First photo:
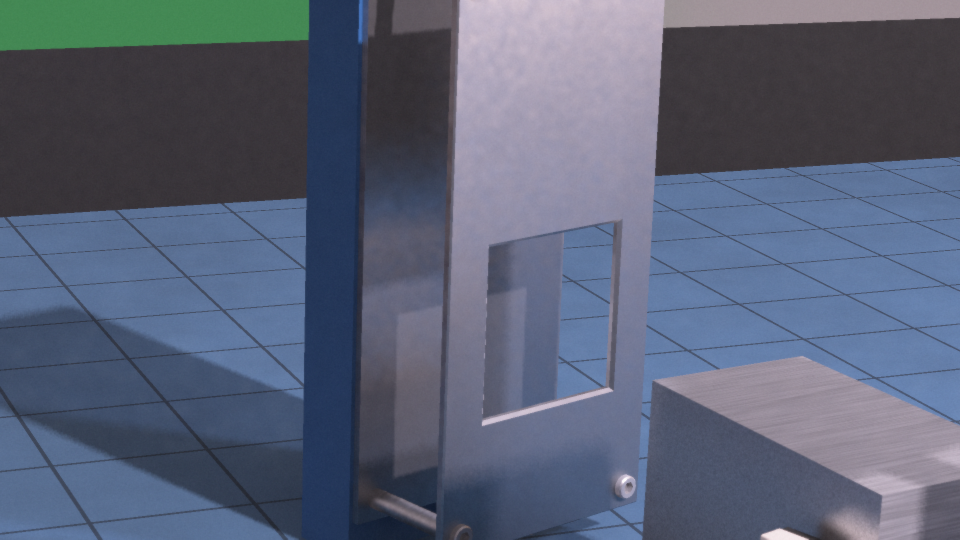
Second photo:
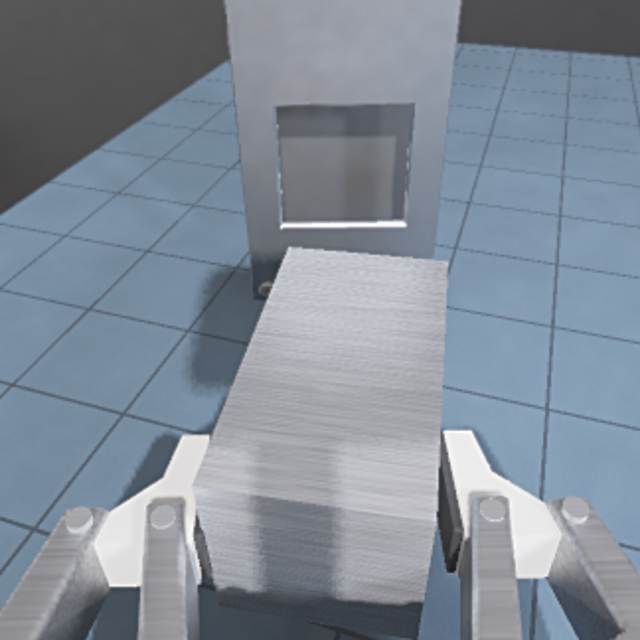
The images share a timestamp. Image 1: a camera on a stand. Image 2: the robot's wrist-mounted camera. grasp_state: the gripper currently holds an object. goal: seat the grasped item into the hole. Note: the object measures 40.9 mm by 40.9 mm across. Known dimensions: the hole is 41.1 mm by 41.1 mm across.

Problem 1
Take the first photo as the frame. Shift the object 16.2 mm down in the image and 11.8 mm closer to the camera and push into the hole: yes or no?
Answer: No. That move goes the wrong way. Swing the object's back end 5 deg up in the image and 10 deg farther from the camera, pivoting on its tip. Shift the object 16.2 mm up in the image and 11.8 mm closer to the camera. Then push it straight in.
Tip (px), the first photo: (722, 456)
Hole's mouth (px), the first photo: (553, 320)
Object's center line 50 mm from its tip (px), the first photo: (872, 535)
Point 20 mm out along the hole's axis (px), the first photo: (614, 341)
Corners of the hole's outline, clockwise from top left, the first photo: (491, 247), (620, 222), (611, 388), (485, 421)
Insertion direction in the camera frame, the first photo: [-0.67, -0.22, 0.71]
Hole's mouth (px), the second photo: (343, 169)
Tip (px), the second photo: (365, 315)
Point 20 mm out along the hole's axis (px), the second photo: (345, 199)
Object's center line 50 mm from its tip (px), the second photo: (335, 464)
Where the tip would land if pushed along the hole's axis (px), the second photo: (356, 221)
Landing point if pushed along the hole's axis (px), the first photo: (563, 397)
